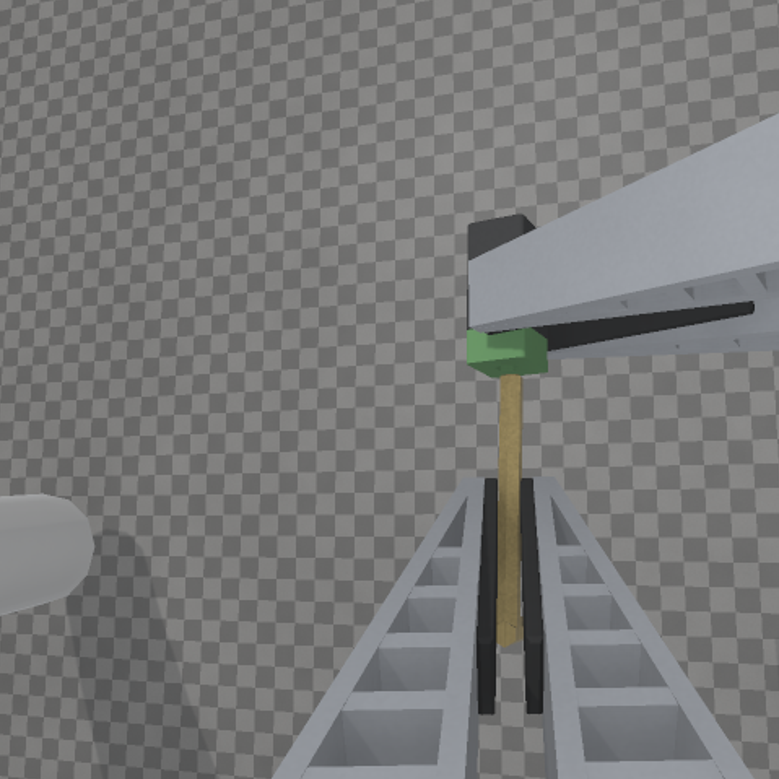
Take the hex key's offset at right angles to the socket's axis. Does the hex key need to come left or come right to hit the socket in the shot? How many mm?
Left, 0.6 mm
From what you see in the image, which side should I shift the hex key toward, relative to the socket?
The left
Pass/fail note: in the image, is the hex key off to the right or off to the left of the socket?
Off to the right
